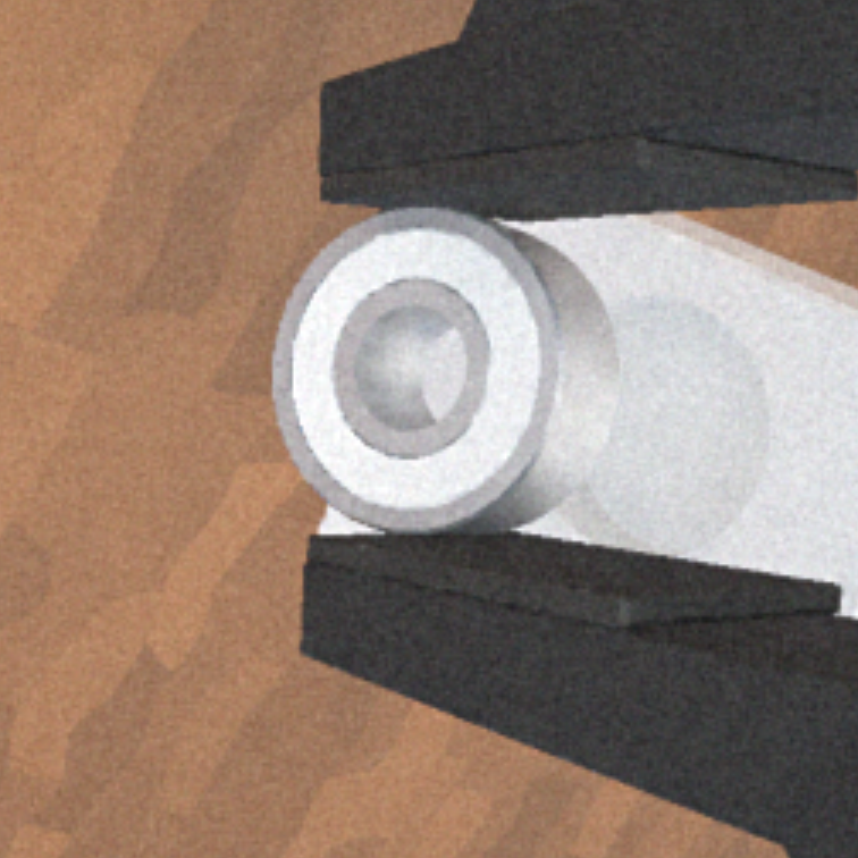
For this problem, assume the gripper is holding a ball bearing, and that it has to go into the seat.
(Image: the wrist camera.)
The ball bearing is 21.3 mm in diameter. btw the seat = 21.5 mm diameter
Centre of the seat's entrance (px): (646, 426)
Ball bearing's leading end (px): (475, 379)
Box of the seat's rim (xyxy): [529, 295, 770, 558]
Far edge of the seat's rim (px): (529, 420)
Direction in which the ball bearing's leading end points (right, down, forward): [0.57, 0.04, 0.82]
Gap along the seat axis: 27 mm
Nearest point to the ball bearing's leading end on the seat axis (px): (495, 423)
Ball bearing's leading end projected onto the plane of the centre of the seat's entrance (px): (628, 390)
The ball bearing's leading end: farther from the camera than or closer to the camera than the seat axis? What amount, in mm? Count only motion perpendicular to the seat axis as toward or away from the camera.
Farther, 2 mm
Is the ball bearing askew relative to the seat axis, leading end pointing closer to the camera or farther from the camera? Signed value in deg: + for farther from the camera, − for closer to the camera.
2
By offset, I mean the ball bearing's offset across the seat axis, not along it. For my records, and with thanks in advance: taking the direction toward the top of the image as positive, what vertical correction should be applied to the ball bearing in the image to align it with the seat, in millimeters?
-3 mm
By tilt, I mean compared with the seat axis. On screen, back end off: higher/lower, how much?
Higher, 3°
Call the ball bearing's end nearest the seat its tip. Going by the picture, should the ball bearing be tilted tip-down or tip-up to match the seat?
tip-up
